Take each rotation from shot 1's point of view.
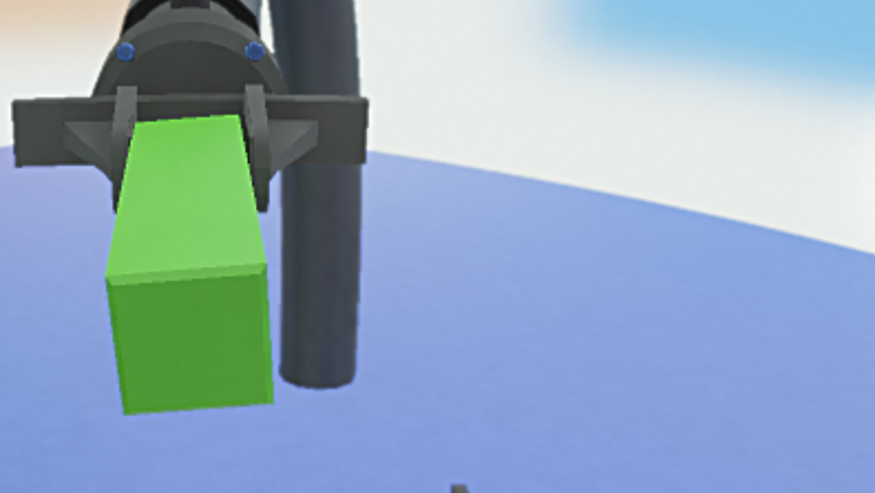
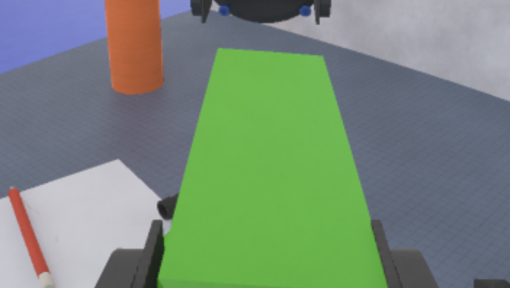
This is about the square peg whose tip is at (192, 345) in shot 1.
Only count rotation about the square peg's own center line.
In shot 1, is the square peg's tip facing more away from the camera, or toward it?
toward
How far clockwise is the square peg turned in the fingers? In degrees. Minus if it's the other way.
-4
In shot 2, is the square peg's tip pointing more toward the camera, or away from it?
away
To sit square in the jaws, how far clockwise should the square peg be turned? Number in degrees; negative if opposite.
4
